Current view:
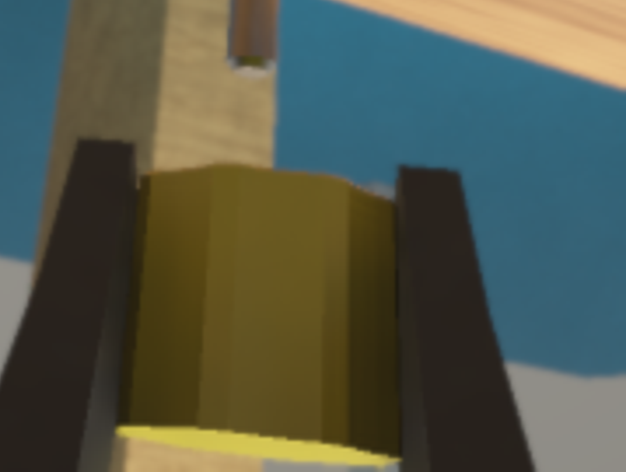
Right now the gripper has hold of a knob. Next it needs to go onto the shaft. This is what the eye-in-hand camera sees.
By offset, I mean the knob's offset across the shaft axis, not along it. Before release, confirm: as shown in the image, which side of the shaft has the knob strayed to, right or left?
Right
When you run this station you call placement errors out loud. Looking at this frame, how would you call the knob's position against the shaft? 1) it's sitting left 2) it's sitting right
2
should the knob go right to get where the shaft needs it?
no
